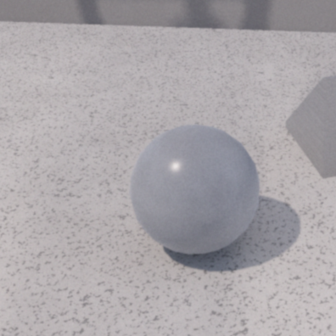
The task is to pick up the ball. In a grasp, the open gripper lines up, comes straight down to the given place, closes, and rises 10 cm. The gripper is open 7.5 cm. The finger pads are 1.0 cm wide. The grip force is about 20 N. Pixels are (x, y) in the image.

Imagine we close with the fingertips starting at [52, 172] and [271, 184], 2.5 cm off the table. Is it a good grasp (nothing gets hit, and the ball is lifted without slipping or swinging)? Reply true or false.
true
